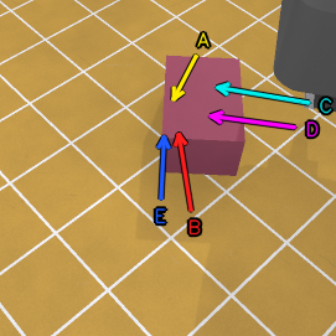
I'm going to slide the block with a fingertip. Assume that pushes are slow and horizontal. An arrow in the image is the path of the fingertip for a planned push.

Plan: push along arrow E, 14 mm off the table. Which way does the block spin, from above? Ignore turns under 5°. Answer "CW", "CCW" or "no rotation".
CW

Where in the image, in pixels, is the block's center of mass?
(200, 114)

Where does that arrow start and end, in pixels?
From (161, 198) to (164, 137)
